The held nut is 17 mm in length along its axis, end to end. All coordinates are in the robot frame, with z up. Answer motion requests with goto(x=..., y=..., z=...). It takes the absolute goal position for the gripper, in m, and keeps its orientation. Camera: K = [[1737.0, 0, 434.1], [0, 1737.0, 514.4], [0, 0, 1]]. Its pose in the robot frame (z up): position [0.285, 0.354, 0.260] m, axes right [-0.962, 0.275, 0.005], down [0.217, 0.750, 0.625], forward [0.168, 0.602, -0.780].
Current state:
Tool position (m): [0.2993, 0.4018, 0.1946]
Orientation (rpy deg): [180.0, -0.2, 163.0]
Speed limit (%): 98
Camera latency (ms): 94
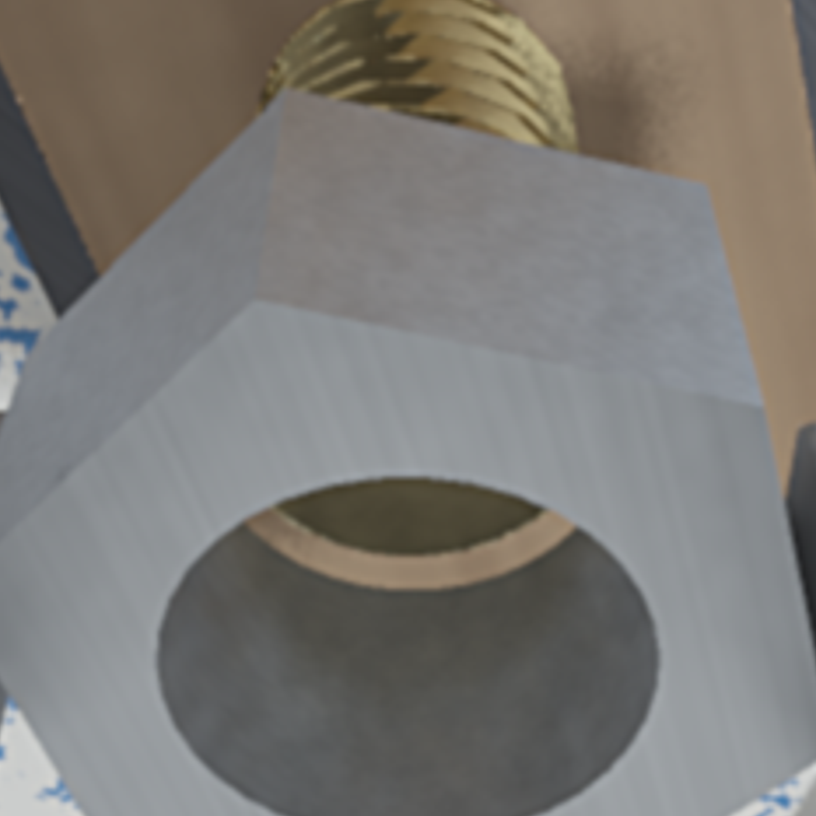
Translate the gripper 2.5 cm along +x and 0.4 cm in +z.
goto(x=0.3243, y=0.4018, z=0.1986)

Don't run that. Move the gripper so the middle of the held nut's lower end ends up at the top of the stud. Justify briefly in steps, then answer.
Now at [0.2993, 0.4018, 0.1946]
Move by [0.0000, 0.0000, -0.0013]
x: 0.2993 + 0.0000 = 0.2993
y: 0.4018 + 0.0000 = 0.4018
z: 0.1946 - 0.0013 = 0.1933
Answer: goto(x=0.2993, y=0.4018, z=0.1933)
